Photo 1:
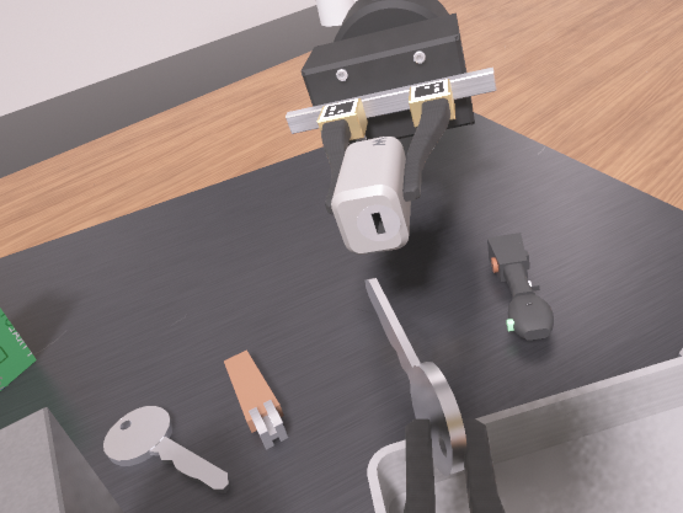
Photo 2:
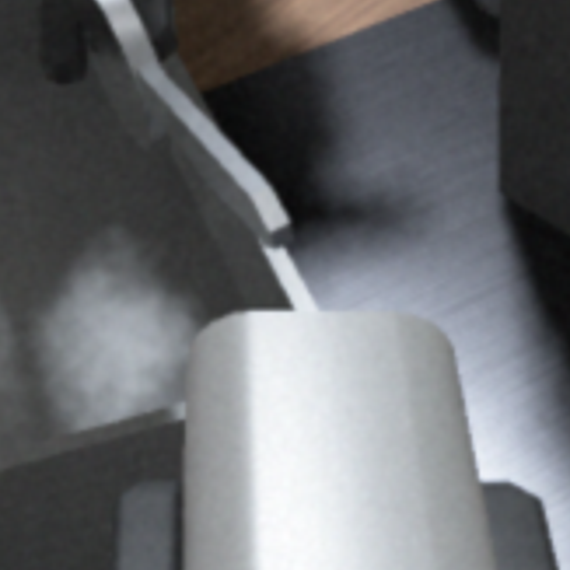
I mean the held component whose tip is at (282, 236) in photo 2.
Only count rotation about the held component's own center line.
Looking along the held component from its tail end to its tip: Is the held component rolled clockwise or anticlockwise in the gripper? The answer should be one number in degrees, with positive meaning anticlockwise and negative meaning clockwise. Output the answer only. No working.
-1
